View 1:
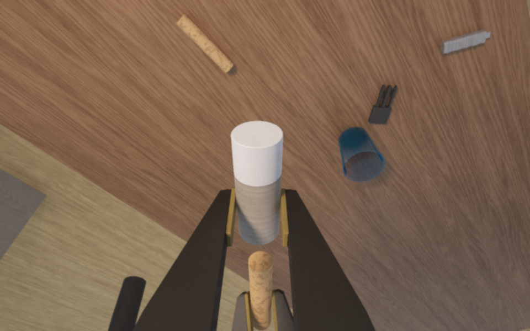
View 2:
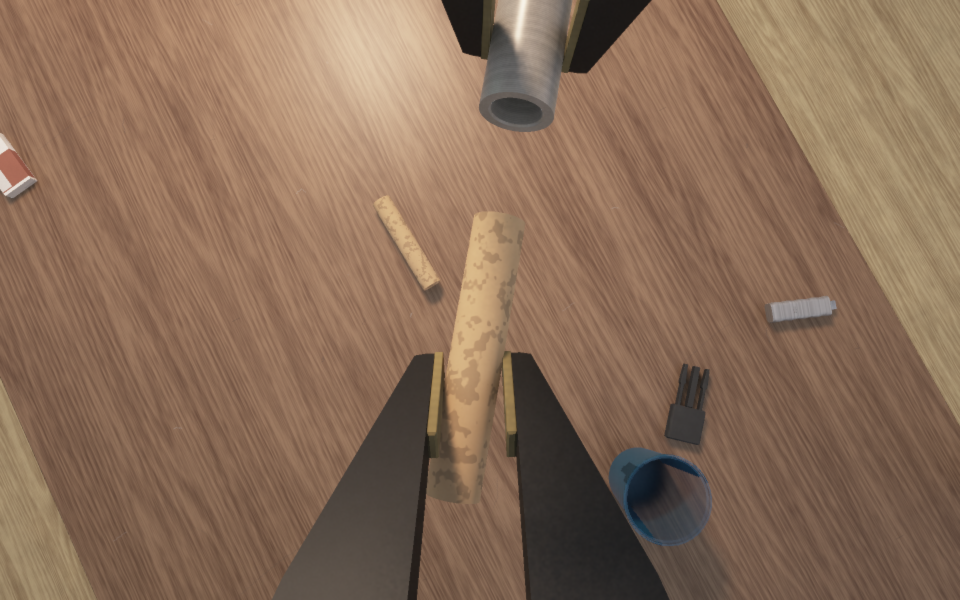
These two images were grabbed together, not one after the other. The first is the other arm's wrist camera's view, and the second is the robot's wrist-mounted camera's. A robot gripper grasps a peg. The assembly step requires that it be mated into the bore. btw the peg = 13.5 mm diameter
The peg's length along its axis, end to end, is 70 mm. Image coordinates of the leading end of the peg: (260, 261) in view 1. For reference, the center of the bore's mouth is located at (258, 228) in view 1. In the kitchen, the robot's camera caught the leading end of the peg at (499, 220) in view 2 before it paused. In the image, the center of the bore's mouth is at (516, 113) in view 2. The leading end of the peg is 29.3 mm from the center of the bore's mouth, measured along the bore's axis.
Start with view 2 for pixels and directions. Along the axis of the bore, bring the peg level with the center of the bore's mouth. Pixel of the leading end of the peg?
(517, 117)
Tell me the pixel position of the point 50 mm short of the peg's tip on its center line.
(466, 412)
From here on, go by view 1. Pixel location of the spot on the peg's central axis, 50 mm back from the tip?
(261, 306)
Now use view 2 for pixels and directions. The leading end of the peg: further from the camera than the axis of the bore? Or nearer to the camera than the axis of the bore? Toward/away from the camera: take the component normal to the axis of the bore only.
Further
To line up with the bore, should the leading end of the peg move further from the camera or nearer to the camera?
Nearer
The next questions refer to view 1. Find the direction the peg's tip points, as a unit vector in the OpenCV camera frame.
[0.00, -0.78, -0.62]
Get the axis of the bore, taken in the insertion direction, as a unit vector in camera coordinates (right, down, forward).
[0.00, -0.80, -0.60]
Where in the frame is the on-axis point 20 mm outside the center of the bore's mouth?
(259, 253)
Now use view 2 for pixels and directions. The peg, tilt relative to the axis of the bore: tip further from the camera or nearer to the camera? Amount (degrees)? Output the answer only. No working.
Nearer, 1.6 degrees
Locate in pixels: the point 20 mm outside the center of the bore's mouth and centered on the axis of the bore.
(504, 183)
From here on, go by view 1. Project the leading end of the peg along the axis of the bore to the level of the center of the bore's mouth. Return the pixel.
(259, 225)
